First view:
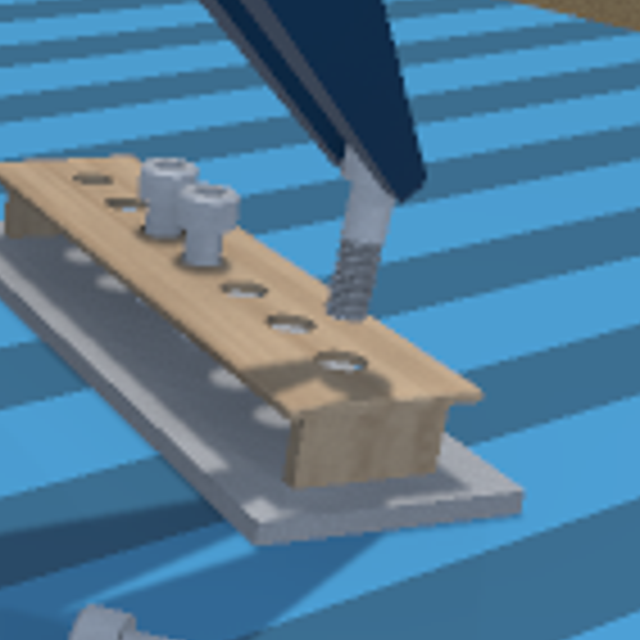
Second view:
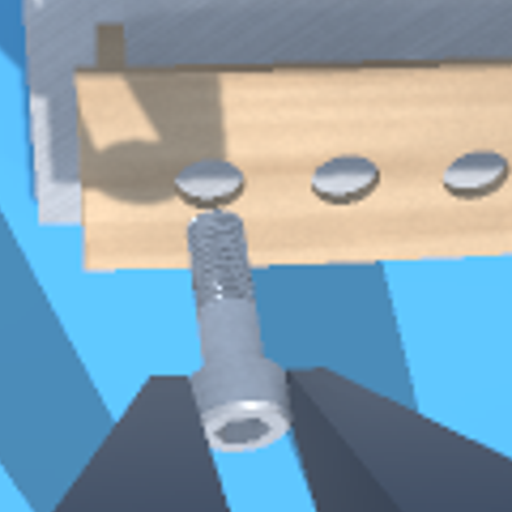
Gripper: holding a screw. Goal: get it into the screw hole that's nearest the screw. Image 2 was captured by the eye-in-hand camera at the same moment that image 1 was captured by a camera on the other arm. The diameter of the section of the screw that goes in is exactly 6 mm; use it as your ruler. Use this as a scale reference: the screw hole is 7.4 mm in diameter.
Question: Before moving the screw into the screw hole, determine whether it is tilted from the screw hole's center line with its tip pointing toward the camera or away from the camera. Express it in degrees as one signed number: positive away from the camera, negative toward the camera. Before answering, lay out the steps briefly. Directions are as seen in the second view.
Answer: If it were straight, the screw would be seen about 47° from end-on
It's seen about 54° from end-on
Its tail end leans 54 - 47 = 7° away from the camera, so its tip points toward the camera
Final answer: -7
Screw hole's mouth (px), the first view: (341, 360)
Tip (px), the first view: (344, 315)
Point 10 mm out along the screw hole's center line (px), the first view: (353, 291)
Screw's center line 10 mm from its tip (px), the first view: (361, 243)
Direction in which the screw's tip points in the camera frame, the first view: [-0.13, 0.90, 0.41]
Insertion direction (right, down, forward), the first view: [-0.04, 0.88, 0.48]
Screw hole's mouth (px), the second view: (210, 184)
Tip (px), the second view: (214, 226)
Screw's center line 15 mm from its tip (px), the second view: (231, 351)
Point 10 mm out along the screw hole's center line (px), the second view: (216, 255)
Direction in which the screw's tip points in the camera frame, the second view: [-0.08, -0.69, 0.72]
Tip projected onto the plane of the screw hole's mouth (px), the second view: (210, 180)
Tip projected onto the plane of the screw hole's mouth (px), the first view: (337, 360)
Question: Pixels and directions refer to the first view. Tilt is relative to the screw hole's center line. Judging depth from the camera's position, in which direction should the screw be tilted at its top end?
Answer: Toward the camera's position
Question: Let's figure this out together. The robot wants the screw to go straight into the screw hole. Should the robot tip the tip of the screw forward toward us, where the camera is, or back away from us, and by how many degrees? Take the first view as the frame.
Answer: Back away from us, 6 degrees.
